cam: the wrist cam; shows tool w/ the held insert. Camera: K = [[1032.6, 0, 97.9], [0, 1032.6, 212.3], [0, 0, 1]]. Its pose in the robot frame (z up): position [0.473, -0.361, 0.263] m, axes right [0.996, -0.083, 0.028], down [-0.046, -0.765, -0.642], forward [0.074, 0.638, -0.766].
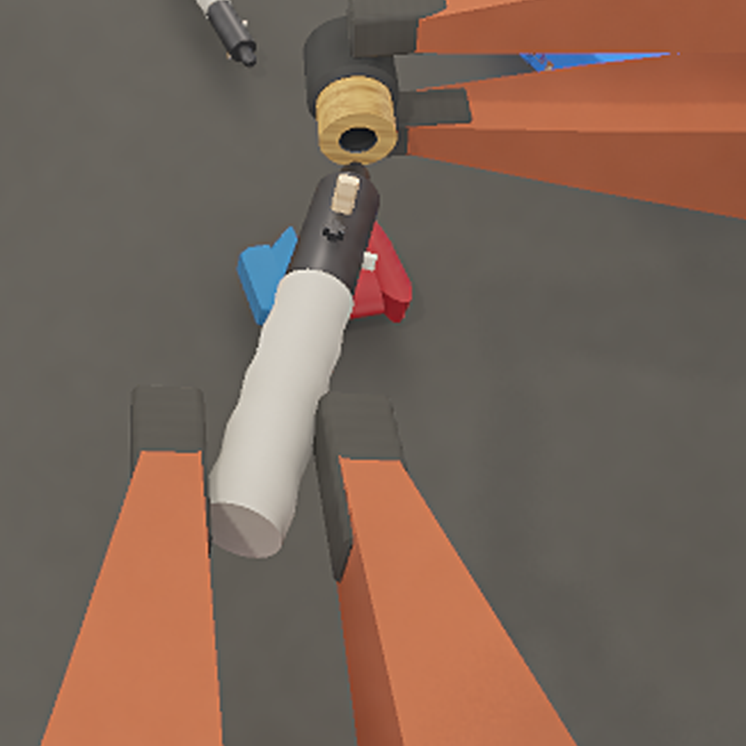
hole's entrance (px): (357, 140)
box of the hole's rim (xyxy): [340, 127, 375, 152]
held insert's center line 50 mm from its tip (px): (284, 390)
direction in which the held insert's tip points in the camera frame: [0.36, -0.61, 0.70]
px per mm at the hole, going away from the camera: 4.2
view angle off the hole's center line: 46°
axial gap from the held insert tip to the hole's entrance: 4.0 mm
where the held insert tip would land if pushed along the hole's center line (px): (354, 152)

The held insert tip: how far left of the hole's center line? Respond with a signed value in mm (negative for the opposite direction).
0.8

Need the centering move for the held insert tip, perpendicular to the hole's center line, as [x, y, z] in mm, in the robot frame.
[-0.1, 0.0, 2.9]

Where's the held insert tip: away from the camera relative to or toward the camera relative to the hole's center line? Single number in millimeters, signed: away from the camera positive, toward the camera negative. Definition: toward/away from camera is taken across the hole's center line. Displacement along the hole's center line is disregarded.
2.8

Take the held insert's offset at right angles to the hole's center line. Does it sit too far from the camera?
Yes.

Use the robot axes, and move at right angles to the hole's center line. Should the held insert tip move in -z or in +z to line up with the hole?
+z

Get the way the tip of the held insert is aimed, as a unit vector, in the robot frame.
[0.44, 0.89, -0.13]

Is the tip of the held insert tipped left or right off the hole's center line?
right

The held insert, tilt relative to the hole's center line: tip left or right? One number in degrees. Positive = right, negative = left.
14

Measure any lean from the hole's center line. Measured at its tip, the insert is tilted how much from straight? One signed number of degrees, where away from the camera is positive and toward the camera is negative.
+13°

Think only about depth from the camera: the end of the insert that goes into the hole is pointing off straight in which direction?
Away from the camera
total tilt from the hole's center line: 19°
